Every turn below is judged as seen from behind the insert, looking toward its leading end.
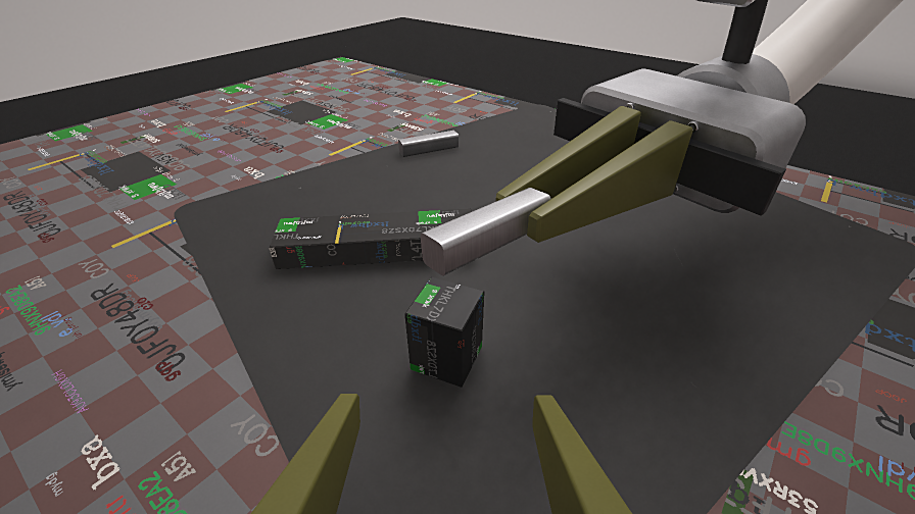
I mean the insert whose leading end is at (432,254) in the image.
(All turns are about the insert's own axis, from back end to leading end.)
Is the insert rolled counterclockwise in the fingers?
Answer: no

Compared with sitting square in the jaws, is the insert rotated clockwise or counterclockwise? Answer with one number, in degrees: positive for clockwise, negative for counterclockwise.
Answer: 5.1
